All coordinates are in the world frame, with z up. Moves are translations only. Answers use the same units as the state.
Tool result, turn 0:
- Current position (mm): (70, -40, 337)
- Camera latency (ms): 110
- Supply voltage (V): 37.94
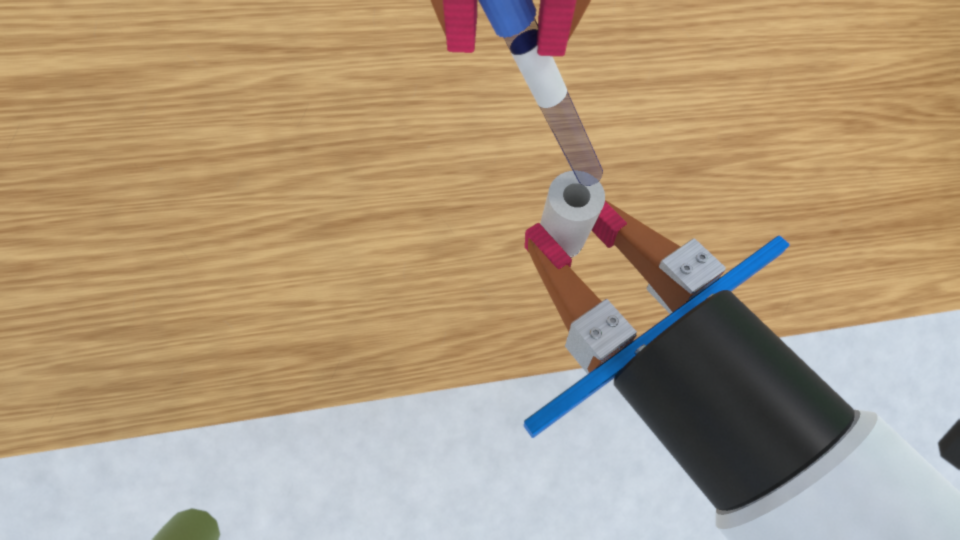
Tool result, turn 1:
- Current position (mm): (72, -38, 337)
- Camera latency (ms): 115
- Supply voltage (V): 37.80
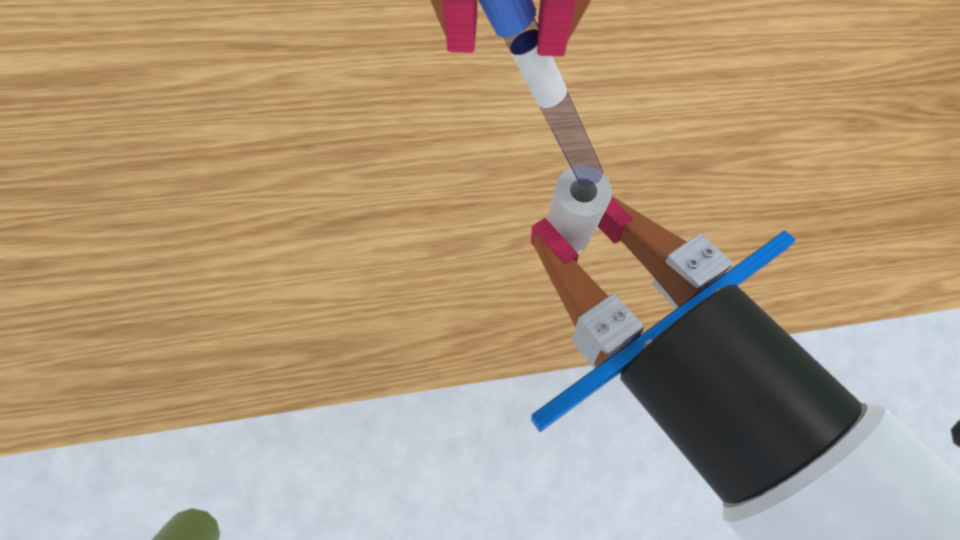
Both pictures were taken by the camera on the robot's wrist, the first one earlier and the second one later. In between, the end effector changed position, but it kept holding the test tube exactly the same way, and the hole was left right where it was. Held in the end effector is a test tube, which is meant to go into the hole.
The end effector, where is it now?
(72, -38, 337)
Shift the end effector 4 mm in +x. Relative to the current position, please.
(4, 0, 0)
